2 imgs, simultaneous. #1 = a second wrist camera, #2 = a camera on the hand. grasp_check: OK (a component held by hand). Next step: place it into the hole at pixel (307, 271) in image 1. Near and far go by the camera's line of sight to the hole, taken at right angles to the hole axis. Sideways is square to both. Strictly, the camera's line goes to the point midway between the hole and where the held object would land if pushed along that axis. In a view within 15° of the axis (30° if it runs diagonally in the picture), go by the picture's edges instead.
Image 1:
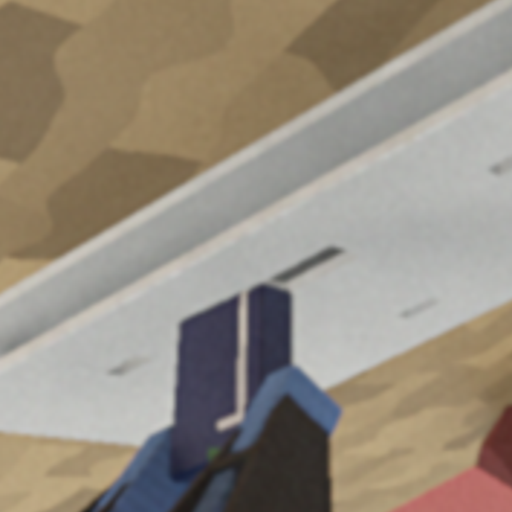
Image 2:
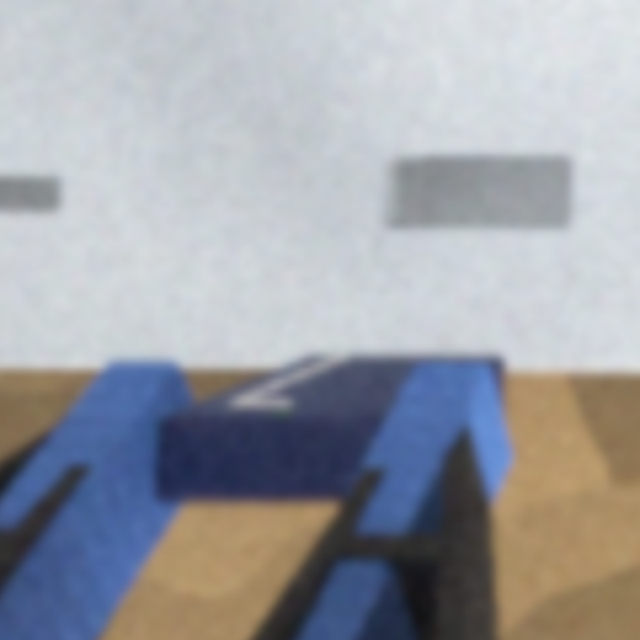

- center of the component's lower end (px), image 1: [235, 303]
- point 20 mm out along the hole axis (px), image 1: [312, 384]
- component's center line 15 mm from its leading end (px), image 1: [232, 402]
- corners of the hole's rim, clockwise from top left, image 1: [252, 287], [331, 244], [361, 256], [284, 296]
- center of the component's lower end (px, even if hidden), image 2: [407, 389]
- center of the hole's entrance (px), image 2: [477, 193]
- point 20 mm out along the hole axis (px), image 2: [375, 218]
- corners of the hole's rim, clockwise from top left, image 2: [384, 156], [573, 155], [571, 230], [382, 230]
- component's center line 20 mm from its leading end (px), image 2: [296, 448]
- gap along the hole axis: 10.3 mm
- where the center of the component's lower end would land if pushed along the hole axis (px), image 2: [459, 364]
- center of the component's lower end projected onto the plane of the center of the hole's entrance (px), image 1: [235, 242]

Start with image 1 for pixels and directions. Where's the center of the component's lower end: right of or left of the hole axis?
left

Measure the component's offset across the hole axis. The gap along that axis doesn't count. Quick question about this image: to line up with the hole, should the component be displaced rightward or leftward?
It should be displaced rightward.

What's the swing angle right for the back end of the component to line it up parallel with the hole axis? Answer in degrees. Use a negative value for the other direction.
2

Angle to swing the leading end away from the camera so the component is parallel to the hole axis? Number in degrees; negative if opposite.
2

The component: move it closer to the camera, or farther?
Farther

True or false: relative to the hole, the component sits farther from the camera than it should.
False

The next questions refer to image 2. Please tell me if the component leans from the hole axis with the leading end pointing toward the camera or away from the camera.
away

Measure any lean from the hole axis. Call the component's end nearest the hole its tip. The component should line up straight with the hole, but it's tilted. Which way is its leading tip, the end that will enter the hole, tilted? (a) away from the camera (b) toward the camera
a

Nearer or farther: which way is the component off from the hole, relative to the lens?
Farther
